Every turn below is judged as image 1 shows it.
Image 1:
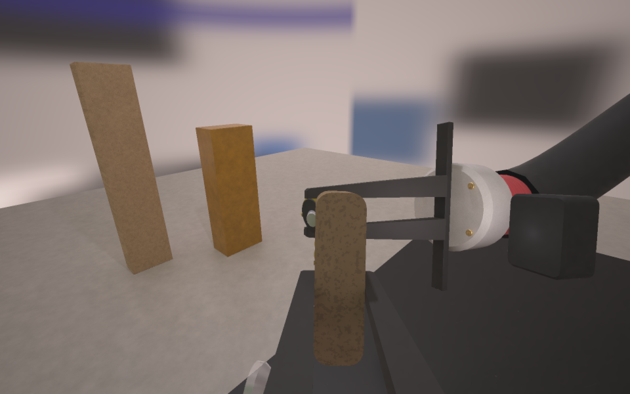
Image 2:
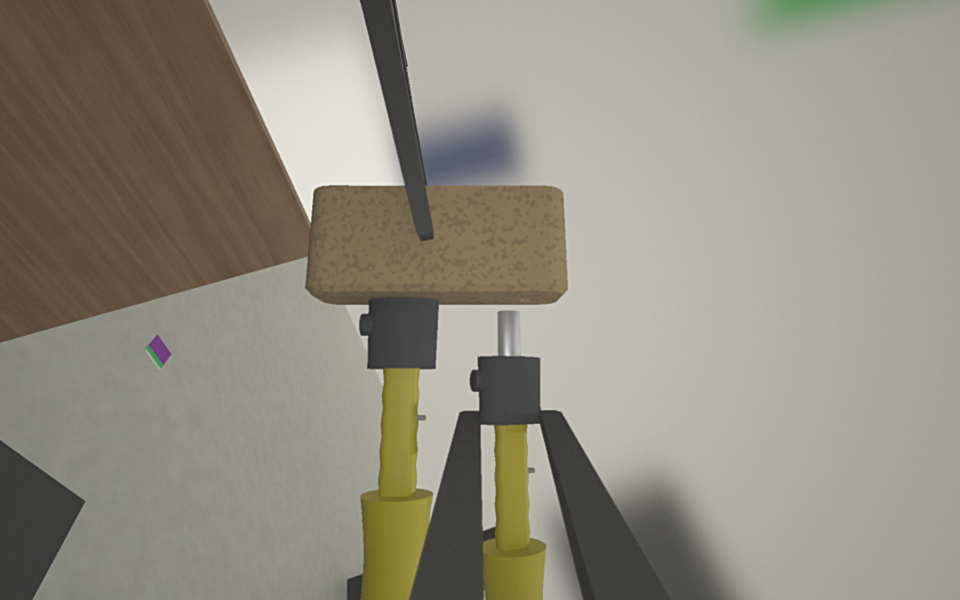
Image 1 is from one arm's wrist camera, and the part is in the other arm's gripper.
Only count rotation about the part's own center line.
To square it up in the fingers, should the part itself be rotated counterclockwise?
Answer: No
